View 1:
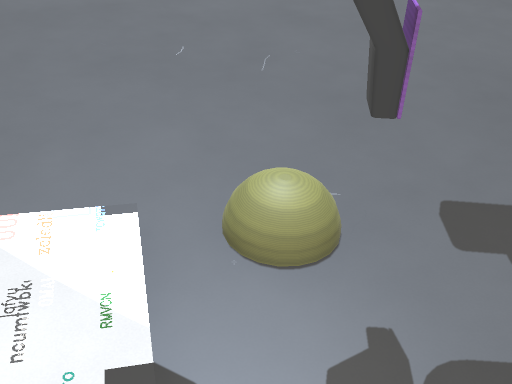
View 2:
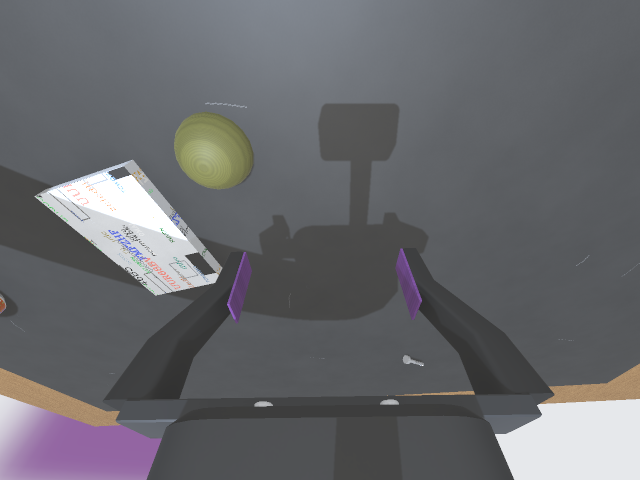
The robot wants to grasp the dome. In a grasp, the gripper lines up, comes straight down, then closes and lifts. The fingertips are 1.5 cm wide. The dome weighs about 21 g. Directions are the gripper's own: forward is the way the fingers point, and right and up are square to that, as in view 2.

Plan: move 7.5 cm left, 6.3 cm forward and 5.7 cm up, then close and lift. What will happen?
It slips out as the fingers close.

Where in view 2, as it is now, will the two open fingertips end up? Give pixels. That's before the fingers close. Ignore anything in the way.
(125, 121) and (261, 117)

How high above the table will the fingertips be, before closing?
1.2 cm

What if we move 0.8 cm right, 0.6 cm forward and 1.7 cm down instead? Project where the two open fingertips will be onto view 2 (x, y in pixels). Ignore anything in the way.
(269, 272) and (402, 270)

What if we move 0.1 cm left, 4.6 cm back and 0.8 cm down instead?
(228, 351) and (417, 348)

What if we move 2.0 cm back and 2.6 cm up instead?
(226, 252) and (420, 248)

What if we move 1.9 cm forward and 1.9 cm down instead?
(261, 260) and (385, 258)
